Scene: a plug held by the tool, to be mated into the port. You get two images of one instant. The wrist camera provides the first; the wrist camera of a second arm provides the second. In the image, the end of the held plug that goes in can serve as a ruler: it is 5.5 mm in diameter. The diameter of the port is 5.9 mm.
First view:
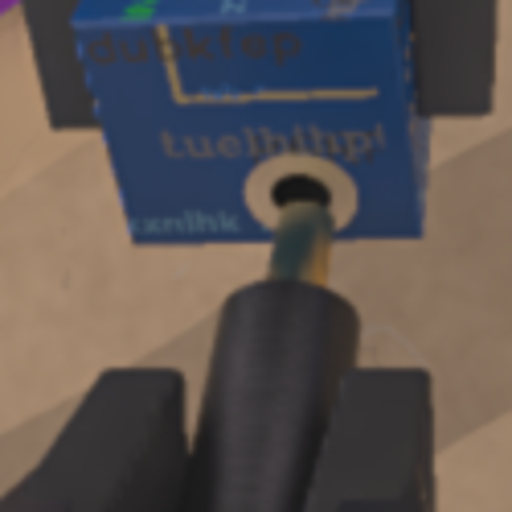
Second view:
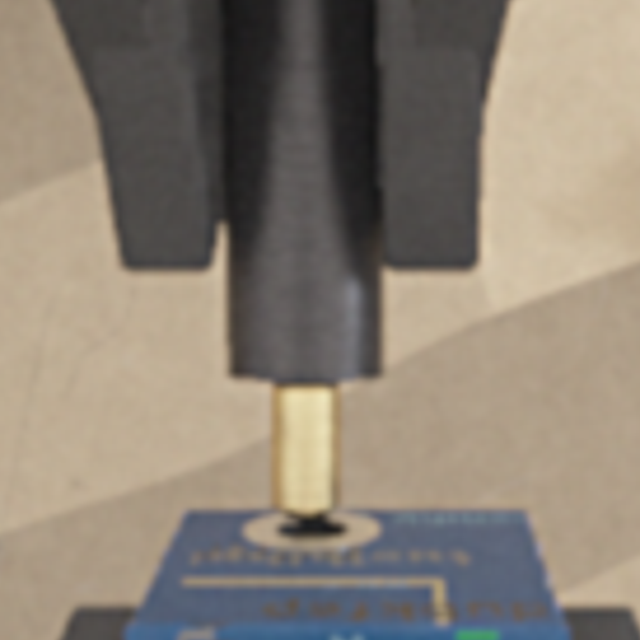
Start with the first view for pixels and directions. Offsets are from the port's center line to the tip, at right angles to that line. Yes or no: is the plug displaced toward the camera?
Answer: No
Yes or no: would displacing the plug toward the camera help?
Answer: Yes
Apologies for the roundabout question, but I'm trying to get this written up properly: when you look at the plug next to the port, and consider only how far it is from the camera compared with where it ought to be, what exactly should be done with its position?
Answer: Move it closer to the camera
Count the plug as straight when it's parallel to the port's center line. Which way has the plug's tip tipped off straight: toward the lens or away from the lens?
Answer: Toward the lens, by 5.7°.
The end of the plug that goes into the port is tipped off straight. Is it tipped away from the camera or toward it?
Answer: toward
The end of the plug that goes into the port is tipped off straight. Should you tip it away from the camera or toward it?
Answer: away
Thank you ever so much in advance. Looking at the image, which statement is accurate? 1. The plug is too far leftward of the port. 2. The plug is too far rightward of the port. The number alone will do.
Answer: 2
